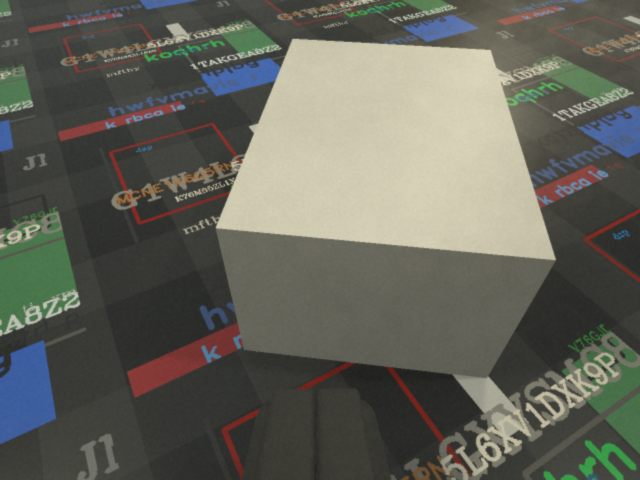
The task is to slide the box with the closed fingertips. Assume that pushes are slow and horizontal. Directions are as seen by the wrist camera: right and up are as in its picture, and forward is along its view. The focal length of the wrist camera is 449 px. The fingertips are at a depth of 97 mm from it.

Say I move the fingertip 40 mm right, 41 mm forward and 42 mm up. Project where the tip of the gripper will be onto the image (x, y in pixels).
(447, 243)

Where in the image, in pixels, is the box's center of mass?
(377, 187)

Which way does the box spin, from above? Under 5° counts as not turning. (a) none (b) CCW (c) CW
b

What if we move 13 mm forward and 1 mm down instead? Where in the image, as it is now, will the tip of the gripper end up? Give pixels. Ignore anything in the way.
(316, 421)

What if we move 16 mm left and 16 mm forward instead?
(252, 414)

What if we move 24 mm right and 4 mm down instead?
(427, 459)

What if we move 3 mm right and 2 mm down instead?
(330, 452)

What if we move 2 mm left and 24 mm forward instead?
(310, 401)
